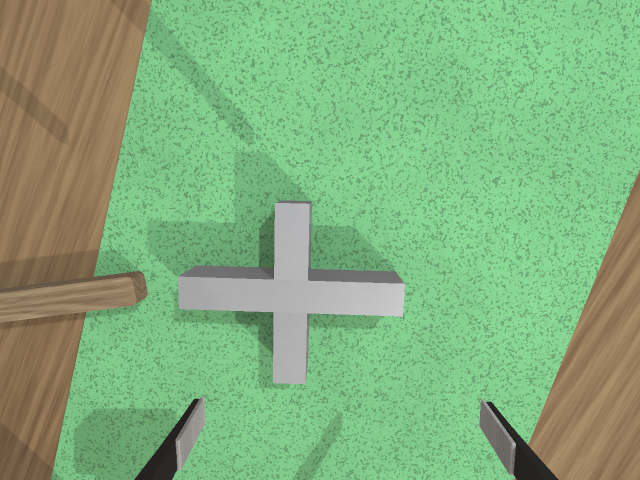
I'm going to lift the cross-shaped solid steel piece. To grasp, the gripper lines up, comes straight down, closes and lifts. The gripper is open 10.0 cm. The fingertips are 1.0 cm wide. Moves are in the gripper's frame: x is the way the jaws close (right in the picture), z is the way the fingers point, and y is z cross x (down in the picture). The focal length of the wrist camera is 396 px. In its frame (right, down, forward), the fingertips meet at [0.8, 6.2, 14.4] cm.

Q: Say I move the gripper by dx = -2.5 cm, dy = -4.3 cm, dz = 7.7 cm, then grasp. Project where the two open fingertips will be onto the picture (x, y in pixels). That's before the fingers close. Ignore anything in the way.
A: [198, 256] and [382, 256]

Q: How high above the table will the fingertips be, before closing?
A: 3.6 cm

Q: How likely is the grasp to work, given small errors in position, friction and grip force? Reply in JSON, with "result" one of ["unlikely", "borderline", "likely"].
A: {"result": "unlikely"}

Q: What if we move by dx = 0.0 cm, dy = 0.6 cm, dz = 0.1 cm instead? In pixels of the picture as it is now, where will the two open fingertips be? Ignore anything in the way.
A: [206, 423] and [477, 426]

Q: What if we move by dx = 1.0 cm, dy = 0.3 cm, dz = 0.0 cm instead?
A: [232, 416] and [507, 419]

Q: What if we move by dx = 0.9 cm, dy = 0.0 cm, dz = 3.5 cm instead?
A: [248, 366] and [471, 368]

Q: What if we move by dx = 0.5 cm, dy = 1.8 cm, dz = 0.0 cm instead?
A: [221, 453] and [491, 457]

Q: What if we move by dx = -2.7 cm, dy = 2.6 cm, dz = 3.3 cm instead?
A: [169, 420] and [388, 423]

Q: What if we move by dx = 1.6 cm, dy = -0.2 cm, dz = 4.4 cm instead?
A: [267, 353] and [479, 355]

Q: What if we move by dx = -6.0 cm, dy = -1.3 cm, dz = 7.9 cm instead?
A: [141, 307] and [318, 308]
